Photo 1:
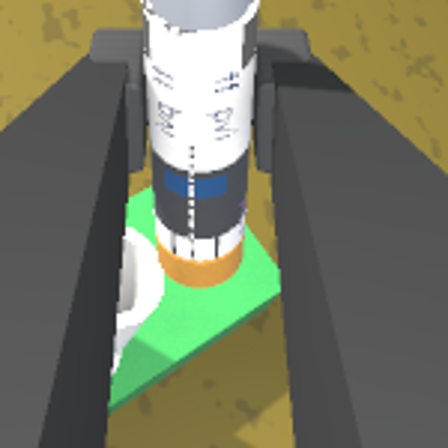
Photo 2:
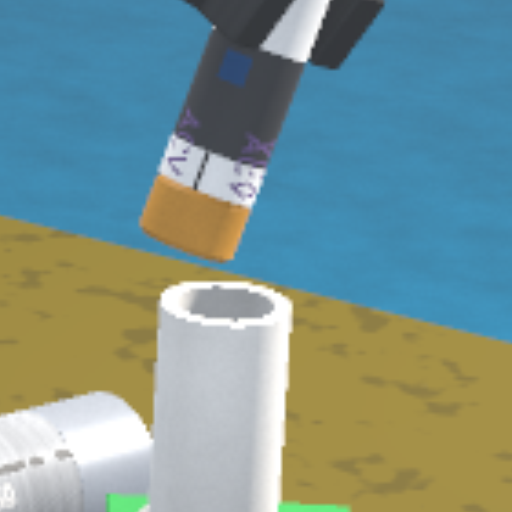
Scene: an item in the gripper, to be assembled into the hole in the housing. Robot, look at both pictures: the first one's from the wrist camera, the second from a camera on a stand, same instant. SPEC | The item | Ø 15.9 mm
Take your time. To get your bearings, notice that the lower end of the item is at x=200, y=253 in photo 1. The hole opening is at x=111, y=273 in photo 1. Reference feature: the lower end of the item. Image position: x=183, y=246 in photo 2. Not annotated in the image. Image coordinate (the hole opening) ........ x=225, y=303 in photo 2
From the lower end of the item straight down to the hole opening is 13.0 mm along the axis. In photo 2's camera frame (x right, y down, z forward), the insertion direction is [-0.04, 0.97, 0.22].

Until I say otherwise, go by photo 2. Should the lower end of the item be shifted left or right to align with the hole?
right

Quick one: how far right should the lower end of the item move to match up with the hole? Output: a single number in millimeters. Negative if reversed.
+7.3

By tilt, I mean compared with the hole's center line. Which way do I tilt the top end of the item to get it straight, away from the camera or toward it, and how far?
Toward the camera, 12 degrees

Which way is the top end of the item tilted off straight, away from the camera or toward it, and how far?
Away from the camera, 12 degrees

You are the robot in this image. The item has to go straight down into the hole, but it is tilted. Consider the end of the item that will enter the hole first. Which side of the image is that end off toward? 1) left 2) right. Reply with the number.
1

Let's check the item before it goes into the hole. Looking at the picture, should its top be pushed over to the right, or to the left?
Left

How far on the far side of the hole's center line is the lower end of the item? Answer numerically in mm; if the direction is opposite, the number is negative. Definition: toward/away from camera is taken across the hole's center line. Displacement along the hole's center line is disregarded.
-11.2

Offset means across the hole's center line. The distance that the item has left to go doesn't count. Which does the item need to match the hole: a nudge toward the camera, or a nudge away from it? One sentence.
It needs a nudge away from the camera.
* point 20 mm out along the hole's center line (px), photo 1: x=141, y=227
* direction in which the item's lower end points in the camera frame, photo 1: [0.00, 0.68, 0.73]
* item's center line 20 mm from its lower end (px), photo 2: x=227, y=128
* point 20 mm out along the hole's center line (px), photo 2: x=232, y=185
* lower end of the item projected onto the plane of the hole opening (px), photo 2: x=178, y=324
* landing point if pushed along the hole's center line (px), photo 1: x=177, y=281
